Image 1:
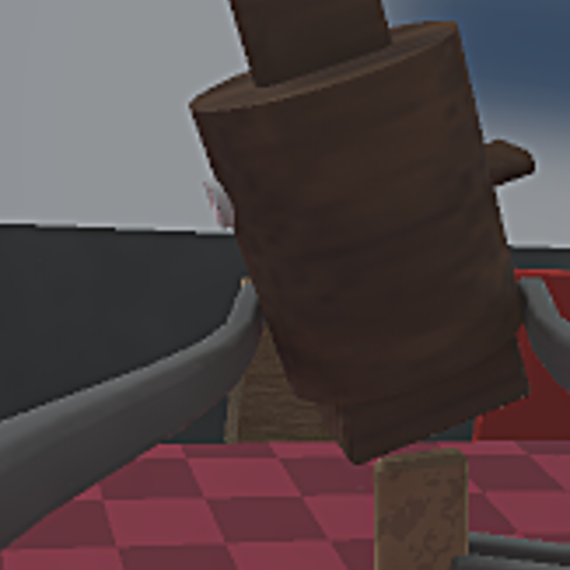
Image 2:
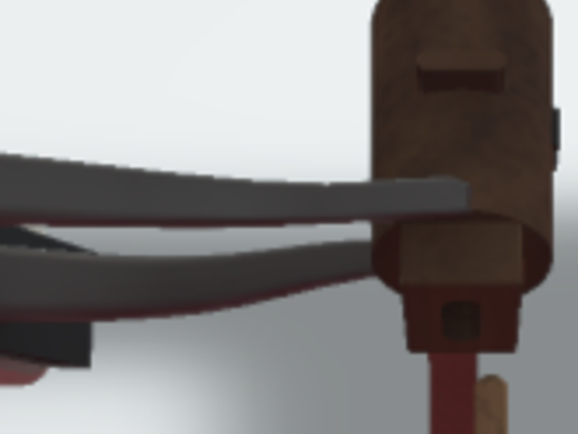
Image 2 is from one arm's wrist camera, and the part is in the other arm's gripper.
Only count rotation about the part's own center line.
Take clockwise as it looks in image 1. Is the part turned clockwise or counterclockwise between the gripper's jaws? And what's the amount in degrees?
counterclockwise, 18°
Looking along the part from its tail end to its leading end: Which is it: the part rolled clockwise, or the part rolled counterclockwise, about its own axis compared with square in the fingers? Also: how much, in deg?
counterclockwise, 18°
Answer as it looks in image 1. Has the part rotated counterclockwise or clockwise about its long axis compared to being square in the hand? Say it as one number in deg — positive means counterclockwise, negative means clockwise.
18
